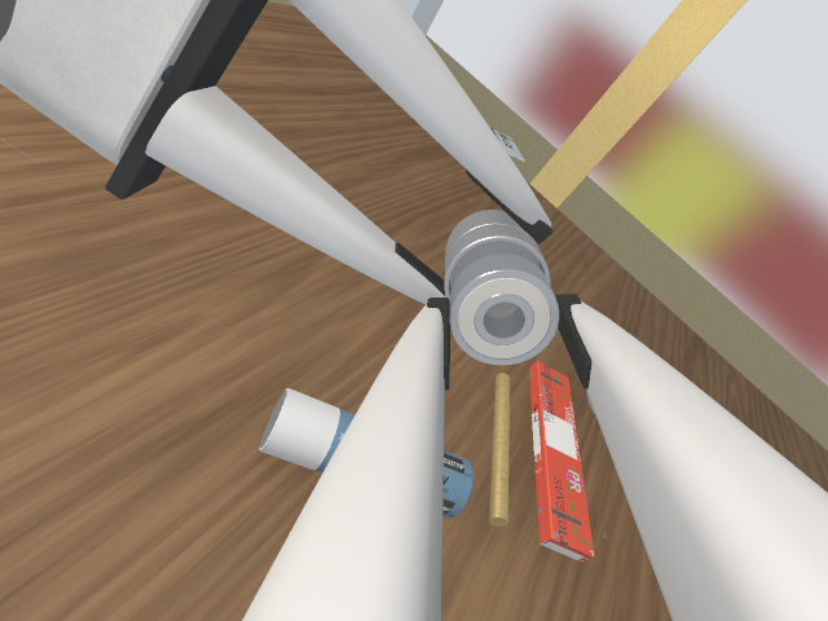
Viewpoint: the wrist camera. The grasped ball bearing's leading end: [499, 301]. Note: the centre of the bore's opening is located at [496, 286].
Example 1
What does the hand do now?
It's lined up and straight, so slide it straight in.
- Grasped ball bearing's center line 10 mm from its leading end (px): [503, 316]
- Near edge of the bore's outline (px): [487, 242]
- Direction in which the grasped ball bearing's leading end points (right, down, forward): [0.07, -0.45, 0.89]
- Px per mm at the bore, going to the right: 3.1
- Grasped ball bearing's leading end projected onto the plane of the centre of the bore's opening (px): [496, 286]
